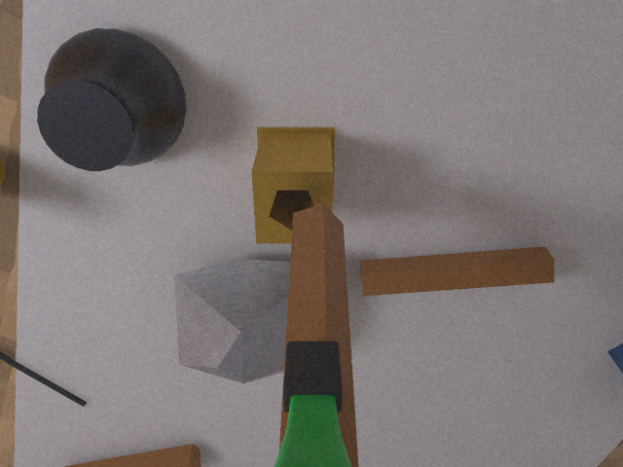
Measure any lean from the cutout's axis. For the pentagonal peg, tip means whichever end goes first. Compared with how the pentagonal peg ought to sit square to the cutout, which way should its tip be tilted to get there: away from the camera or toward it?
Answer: Away from the camera

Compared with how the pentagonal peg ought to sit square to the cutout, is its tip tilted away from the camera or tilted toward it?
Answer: Toward it

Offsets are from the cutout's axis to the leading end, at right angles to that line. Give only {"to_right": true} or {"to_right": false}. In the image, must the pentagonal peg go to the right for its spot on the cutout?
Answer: {"to_right": false}

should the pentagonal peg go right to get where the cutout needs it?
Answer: no

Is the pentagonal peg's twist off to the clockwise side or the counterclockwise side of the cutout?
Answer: counterclockwise

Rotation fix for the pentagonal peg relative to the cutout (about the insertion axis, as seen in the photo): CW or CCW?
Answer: CW

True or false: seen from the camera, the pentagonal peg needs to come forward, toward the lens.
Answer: False
